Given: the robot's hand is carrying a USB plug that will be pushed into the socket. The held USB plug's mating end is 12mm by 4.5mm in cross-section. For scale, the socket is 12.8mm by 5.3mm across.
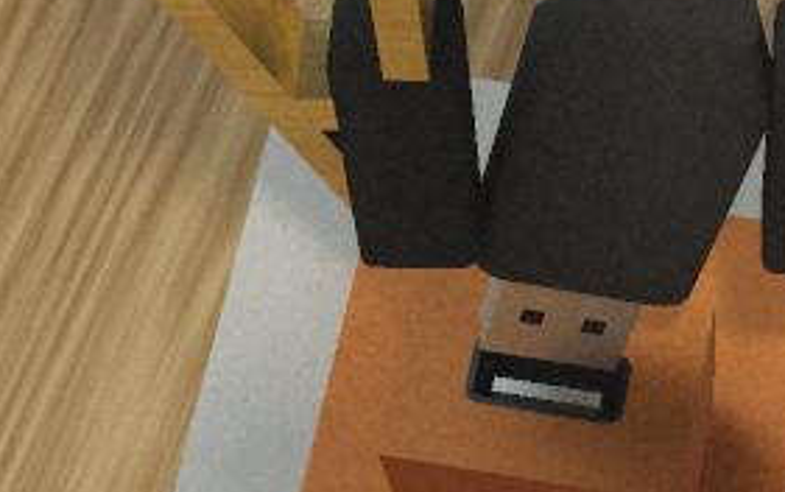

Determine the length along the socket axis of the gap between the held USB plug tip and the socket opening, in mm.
3.7
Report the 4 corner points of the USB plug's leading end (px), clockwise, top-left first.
(480, 309), (614, 331), (614, 373), (478, 351)
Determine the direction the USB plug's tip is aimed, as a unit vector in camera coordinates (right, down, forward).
[-0.28, 0.47, 0.84]
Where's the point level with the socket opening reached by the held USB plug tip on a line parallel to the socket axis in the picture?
(550, 359)
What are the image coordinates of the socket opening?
(548, 379)
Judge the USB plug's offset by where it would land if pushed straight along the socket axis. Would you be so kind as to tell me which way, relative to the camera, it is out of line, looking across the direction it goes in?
Away from the camera
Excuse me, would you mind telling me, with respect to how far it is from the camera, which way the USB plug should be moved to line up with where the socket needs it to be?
Nearer the camera
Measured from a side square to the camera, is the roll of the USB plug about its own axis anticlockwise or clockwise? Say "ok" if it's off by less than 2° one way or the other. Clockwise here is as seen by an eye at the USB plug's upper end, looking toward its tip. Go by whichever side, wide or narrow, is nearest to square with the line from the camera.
anticlockwise
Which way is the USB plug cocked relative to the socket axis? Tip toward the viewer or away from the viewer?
toward
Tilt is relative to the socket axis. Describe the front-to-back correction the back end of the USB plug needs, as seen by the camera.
Leaning toward the camera
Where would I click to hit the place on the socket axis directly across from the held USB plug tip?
(545, 361)
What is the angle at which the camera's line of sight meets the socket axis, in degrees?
25
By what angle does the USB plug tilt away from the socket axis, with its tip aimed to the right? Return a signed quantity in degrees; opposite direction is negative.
-19
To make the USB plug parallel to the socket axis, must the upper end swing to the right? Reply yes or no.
no
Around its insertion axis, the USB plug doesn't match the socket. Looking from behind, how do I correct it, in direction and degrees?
Clockwise by 9°
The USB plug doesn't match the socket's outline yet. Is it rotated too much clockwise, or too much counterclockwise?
It's rotated too much counterclockwise.
